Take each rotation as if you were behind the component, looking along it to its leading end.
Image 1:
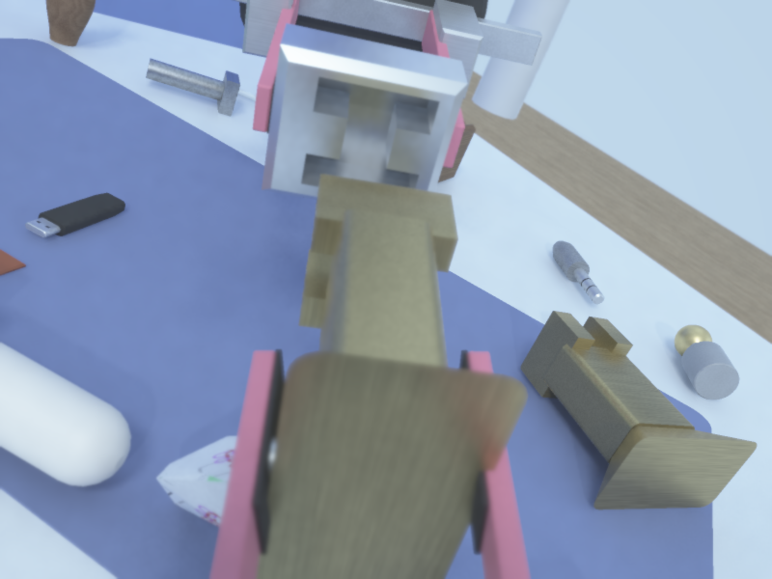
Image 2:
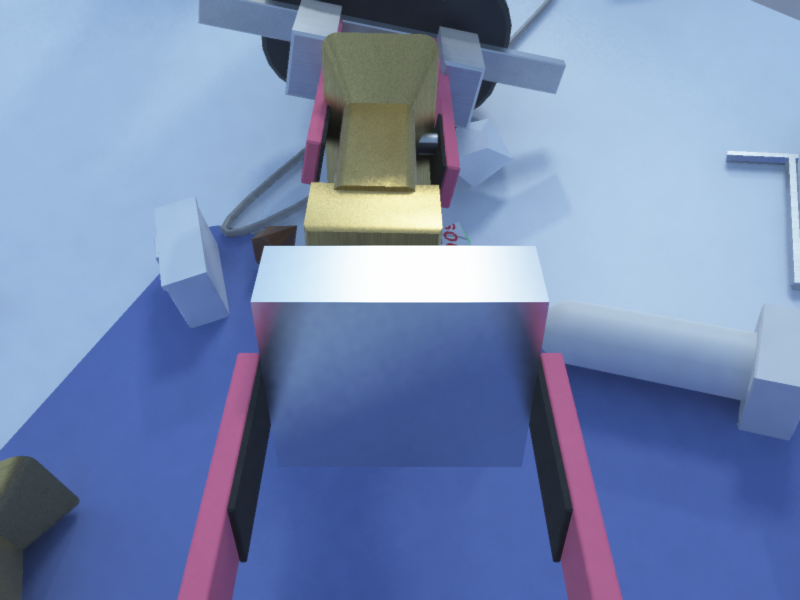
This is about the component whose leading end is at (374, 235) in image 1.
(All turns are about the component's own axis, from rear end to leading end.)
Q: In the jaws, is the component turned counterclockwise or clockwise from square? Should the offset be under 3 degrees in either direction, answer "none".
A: Clockwise
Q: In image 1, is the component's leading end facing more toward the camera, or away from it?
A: Away
